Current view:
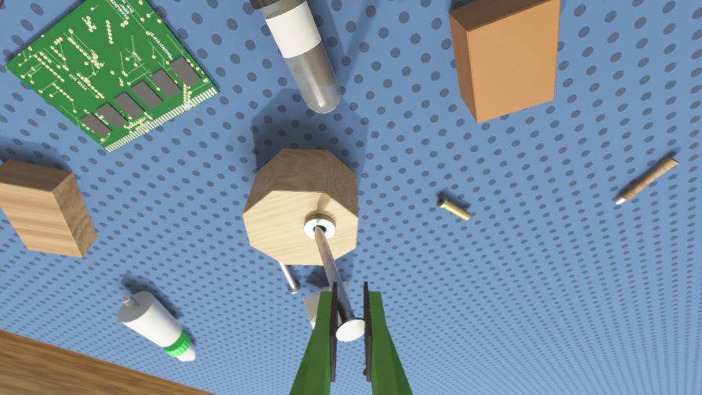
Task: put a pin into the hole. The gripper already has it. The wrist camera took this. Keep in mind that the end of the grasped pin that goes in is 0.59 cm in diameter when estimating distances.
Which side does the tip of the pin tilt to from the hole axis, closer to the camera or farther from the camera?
farther

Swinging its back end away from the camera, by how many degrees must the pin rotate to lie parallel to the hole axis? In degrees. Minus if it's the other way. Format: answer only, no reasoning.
12

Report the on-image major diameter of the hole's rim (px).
12

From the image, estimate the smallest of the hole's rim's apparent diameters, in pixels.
8

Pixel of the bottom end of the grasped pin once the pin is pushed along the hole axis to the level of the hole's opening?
(316, 225)

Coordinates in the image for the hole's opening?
(319, 229)

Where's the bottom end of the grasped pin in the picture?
(316, 225)

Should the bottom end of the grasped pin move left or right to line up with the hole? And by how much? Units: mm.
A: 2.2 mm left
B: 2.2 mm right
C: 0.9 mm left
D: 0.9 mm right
B

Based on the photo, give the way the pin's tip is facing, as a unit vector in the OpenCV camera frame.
[-0.29, -0.52, 0.80]

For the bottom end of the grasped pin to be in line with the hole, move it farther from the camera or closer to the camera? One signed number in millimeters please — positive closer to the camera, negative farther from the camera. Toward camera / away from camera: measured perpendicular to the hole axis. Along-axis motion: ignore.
-3.7

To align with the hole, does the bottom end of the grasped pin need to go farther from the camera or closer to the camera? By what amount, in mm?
3.7 mm farther

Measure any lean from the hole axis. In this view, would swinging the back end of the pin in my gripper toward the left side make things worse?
No

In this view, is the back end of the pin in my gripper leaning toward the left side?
No

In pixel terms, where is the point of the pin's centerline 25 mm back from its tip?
(326, 254)

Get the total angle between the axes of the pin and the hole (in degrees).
19
